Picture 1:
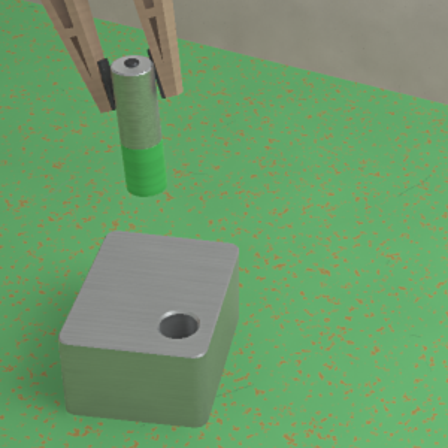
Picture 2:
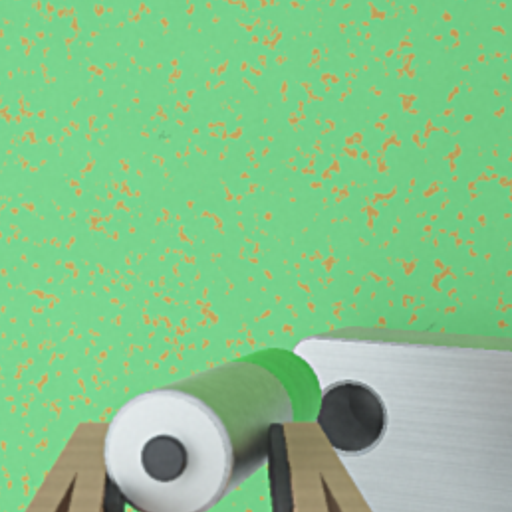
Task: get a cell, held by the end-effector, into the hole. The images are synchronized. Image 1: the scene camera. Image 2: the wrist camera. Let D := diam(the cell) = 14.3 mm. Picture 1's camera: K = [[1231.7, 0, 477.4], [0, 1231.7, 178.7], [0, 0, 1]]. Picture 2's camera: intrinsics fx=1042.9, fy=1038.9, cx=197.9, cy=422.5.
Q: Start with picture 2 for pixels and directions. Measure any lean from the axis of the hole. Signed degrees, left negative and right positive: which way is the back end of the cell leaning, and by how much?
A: +3.6°

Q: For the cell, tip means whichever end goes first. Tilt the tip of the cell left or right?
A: Right

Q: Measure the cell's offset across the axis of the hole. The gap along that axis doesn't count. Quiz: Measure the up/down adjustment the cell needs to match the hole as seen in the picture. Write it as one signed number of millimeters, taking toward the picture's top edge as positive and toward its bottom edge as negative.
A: -15.2 mm

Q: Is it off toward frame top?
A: Yes

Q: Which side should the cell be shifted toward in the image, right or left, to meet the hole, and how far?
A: Left, 6.4 mm
